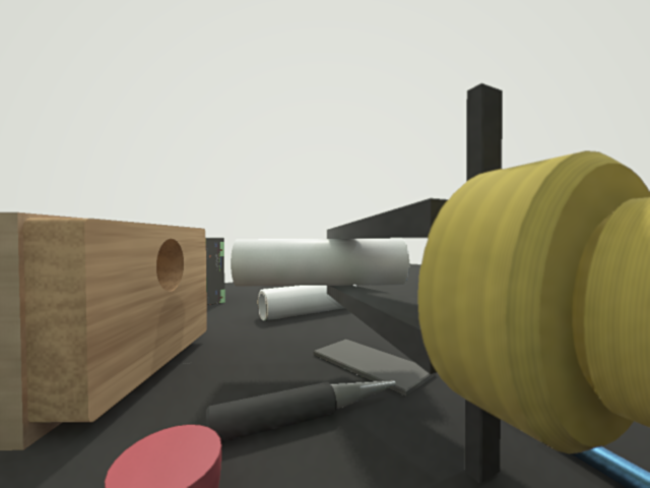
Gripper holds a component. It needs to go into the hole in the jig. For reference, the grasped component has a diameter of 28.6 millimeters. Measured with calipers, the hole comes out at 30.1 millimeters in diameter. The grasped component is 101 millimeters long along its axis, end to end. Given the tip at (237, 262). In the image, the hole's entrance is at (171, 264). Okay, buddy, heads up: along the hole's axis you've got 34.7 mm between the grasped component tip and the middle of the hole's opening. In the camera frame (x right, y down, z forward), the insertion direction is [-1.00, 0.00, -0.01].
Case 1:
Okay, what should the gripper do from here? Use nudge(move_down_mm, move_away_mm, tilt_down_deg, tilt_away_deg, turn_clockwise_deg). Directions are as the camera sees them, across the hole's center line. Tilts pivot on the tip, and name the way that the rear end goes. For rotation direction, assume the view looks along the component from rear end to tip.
nudge(1.0, -10.5, 0, -1, 0)
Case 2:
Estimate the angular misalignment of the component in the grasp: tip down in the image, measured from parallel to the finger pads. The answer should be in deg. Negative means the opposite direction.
0
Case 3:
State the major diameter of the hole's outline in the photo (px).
53
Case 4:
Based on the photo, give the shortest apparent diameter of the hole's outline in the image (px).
28
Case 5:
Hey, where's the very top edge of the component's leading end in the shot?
(238, 239)
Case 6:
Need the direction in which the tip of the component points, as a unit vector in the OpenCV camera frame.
[-1.00, 0.01, -0.02]
